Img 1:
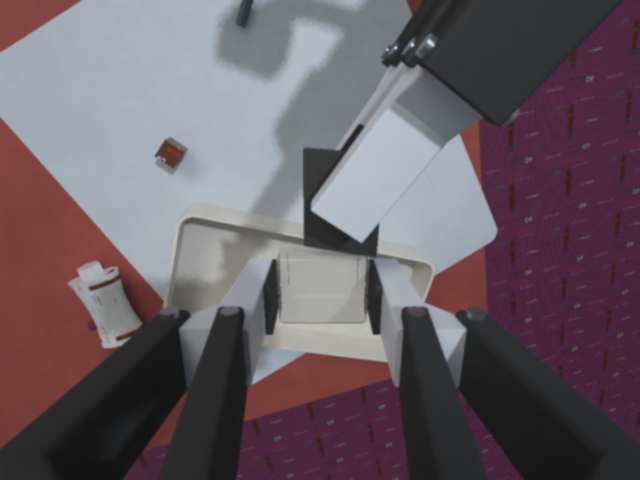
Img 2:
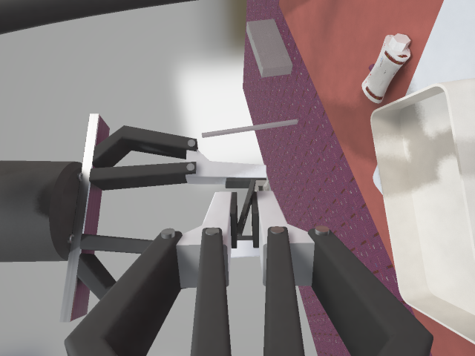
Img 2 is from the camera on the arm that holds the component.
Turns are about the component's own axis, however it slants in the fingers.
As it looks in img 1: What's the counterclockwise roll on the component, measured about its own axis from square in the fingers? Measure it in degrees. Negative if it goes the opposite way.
-18
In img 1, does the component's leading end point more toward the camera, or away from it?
away
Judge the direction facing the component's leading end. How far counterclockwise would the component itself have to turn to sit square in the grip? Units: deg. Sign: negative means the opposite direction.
-18
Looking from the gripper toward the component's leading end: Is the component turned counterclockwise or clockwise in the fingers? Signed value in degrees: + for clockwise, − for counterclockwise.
18
